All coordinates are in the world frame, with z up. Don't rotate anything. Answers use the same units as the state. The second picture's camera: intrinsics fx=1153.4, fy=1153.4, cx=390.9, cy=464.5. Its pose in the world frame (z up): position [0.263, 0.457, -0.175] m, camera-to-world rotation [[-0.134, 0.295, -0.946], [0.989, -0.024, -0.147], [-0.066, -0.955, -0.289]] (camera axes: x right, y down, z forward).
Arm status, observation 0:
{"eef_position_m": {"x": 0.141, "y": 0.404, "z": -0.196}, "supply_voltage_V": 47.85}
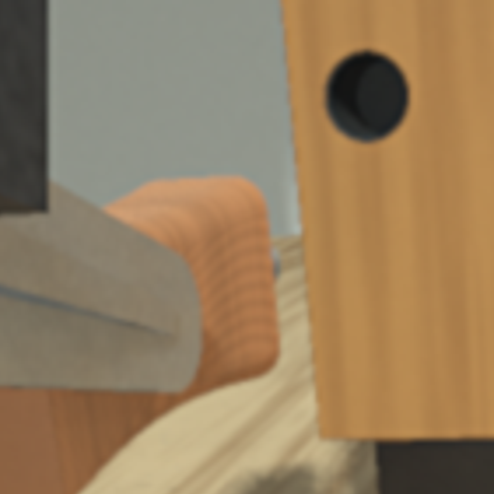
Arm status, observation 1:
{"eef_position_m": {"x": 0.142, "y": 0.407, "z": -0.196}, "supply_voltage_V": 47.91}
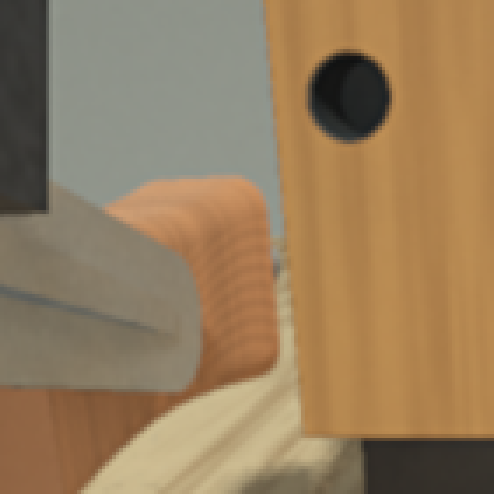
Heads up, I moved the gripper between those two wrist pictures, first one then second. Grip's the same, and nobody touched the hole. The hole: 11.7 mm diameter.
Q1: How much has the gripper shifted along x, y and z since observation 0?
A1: {"x": 0.001, "y": 0.003, "z": 0.000}
